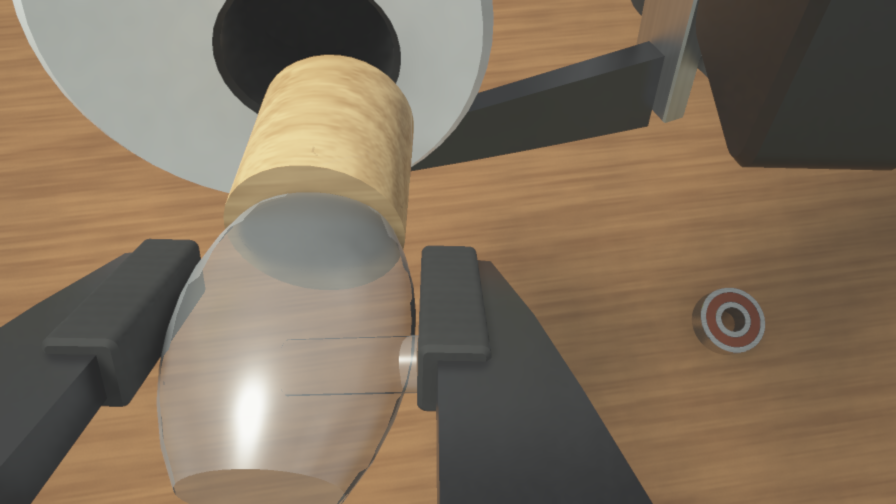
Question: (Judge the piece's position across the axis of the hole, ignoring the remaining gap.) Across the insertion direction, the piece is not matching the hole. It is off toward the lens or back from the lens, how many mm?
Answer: Back from the lens, 5.1 mm.

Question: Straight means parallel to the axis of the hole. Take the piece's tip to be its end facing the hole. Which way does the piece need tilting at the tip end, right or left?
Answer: Left

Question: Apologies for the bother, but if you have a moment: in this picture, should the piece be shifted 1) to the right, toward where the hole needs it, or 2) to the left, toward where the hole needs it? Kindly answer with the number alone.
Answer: 2

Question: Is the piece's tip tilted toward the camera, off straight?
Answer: No.
